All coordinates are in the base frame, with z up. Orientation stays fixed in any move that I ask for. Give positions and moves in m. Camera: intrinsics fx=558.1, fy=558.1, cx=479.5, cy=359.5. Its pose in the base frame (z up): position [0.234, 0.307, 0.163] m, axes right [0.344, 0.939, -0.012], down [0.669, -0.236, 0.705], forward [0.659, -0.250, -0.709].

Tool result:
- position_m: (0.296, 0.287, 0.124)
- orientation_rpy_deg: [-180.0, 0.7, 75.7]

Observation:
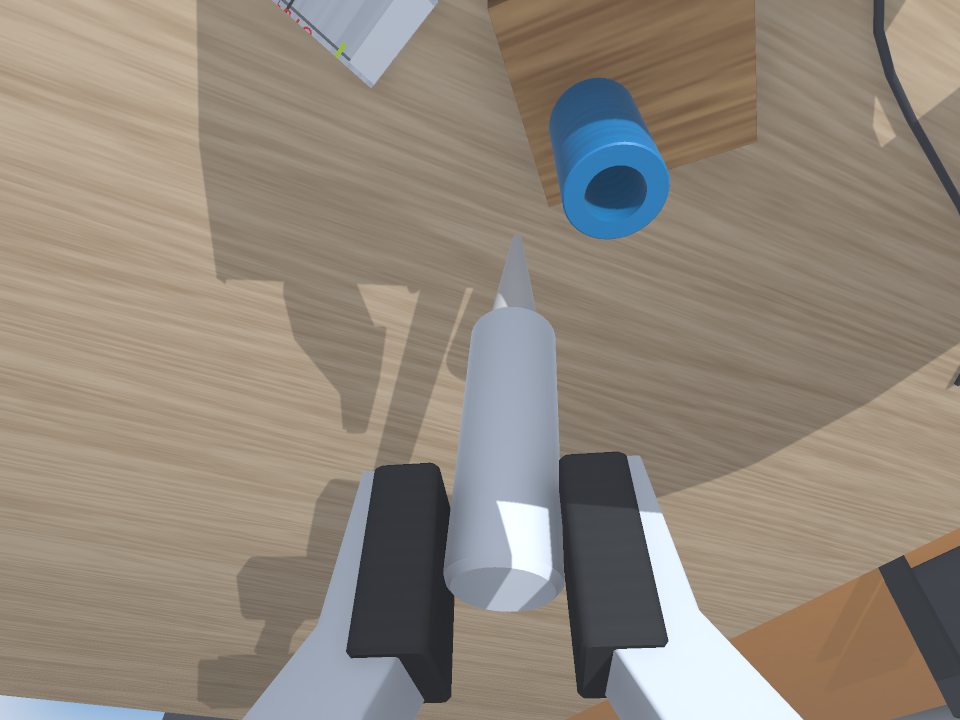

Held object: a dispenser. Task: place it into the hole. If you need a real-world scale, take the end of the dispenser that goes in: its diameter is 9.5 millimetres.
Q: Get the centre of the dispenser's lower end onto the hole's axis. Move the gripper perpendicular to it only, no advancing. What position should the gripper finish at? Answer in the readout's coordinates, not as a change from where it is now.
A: (0.300, 0.309, 0.124)

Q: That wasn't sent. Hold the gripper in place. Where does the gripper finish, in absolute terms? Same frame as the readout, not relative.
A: (0.296, 0.287, 0.124)
